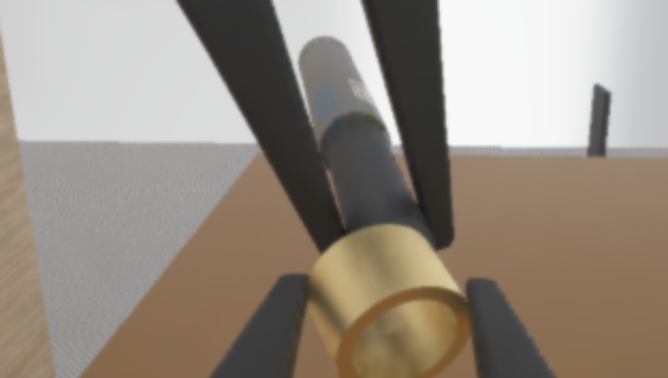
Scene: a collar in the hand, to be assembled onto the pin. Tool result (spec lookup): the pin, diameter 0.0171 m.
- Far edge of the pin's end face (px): (405, 286)

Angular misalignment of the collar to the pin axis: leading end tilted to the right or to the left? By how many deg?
8.7 degrees left

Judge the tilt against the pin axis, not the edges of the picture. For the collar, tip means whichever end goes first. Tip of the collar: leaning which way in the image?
Left

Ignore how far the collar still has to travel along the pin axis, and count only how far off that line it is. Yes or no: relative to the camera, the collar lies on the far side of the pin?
No

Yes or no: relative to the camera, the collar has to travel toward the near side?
No
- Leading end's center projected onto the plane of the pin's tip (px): (364, 257)

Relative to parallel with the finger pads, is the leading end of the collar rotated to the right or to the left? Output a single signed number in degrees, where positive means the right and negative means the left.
-22.4
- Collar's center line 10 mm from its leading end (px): (389, 314)
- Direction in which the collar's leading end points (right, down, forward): [-0.36, -0.58, 0.73]
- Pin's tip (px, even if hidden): (396, 259)
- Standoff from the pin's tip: 8.5 mm

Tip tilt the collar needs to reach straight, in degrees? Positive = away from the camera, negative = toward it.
+15.6°

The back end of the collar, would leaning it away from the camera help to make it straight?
No

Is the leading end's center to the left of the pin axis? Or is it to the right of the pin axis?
Left
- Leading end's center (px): (370, 278)
